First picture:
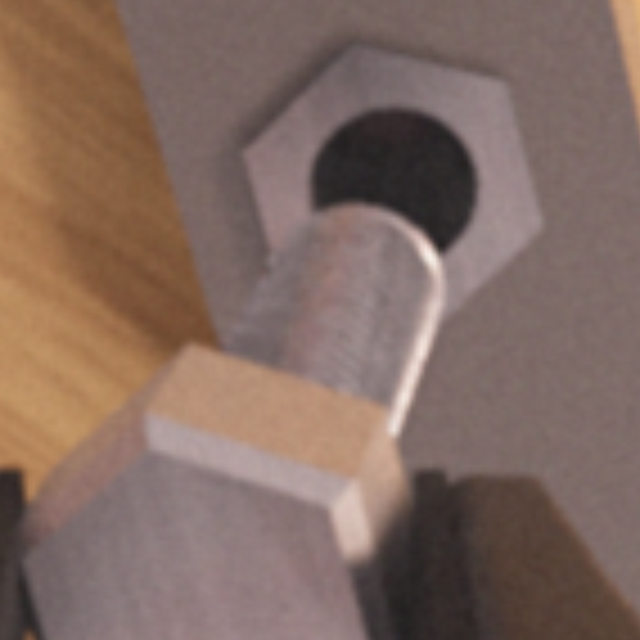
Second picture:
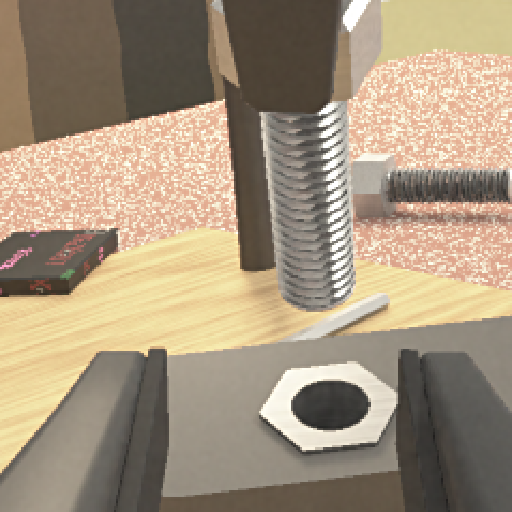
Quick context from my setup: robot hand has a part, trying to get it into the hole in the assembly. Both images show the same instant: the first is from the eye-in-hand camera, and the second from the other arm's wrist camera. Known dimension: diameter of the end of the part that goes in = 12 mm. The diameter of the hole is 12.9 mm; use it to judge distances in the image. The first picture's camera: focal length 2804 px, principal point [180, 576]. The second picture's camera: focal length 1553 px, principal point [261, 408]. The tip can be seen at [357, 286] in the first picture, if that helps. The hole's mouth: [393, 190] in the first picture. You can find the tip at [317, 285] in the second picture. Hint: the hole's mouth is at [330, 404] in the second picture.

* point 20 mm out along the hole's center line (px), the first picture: [398, 275]
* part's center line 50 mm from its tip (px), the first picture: [209, 595]
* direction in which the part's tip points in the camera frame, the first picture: [0.21, -0.41, 0.89]
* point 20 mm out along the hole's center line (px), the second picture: [327, 305]
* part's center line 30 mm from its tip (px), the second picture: [305, 129]
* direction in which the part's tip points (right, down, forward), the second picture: [0.08, 0.65, 0.76]
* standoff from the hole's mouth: 25.8 mm
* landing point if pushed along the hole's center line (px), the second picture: [321, 415]
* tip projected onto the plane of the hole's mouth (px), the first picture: [355, 175]
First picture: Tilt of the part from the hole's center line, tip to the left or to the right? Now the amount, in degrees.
right, 9.0°
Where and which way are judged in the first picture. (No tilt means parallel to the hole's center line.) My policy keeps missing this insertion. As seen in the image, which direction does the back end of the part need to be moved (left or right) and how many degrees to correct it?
Right, 9.0 degrees
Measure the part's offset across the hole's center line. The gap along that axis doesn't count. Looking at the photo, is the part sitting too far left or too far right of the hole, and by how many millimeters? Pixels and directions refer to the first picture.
Too far left, 2.8 mm
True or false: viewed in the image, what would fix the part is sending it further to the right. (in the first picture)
True
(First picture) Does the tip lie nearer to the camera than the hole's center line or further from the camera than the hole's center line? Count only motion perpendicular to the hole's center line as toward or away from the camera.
nearer
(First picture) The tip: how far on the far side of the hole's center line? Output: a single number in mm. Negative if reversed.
-1.3
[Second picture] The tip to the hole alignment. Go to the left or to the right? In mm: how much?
right, 1.5 mm
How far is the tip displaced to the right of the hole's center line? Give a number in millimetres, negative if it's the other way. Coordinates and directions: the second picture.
-1.5
